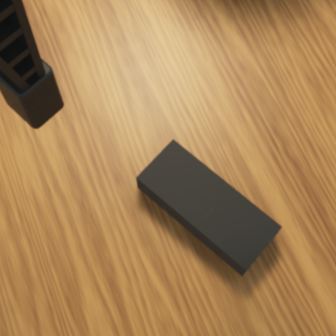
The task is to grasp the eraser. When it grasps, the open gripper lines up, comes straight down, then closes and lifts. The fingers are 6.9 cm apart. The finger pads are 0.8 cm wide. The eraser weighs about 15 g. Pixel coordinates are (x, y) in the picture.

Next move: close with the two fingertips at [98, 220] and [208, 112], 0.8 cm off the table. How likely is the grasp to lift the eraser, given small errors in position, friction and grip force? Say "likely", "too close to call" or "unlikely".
likely
